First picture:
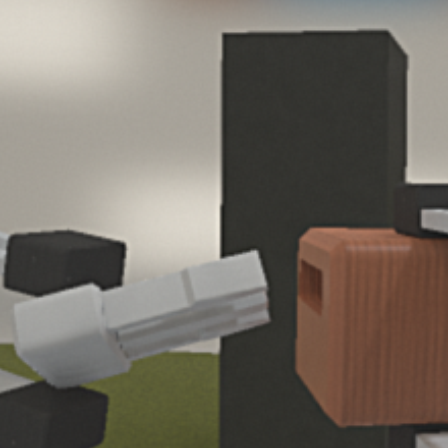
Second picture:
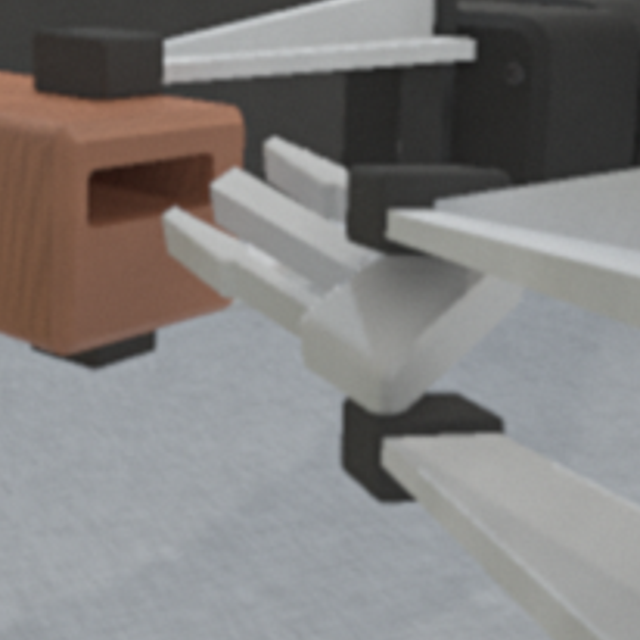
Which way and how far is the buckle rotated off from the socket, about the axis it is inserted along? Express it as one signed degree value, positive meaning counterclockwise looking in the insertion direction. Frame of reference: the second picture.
+27°
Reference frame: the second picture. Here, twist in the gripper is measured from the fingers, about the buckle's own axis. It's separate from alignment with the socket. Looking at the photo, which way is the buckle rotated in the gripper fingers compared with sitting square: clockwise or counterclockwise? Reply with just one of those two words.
counterclockwise
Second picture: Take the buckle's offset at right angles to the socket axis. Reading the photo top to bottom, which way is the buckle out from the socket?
Toward the top
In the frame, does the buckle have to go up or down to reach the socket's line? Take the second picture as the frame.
It has to go down in the frame.
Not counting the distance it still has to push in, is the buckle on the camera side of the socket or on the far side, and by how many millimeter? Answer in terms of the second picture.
On the far side, 4.4 mm.
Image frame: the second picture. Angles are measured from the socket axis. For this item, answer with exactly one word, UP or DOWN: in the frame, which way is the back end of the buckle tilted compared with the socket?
DOWN
